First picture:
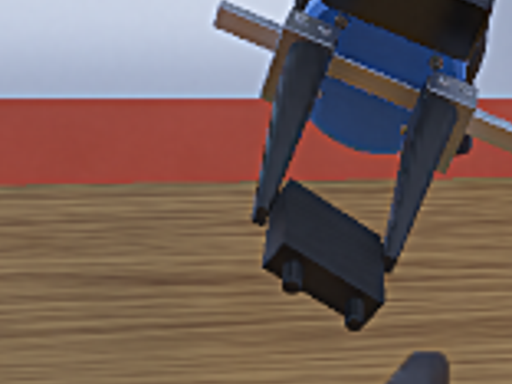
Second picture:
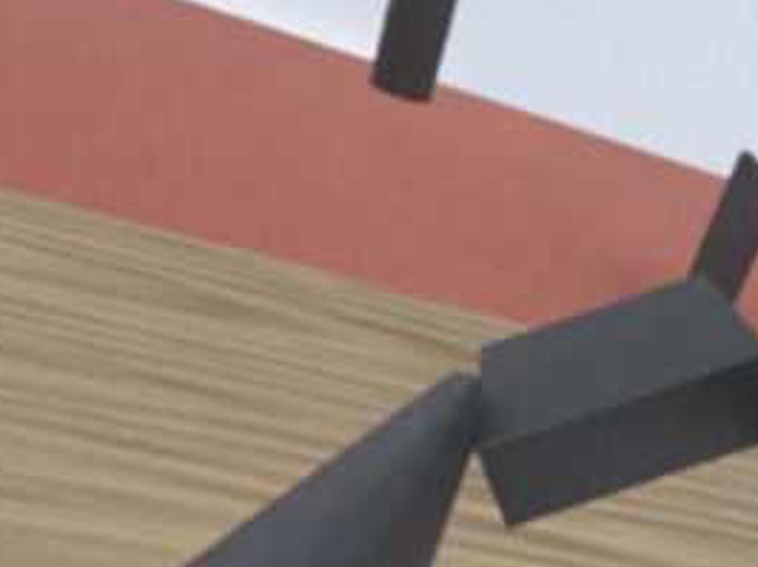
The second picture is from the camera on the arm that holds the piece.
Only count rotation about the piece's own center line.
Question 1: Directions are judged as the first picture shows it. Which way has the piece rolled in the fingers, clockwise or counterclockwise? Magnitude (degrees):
Clockwise, 16 deg
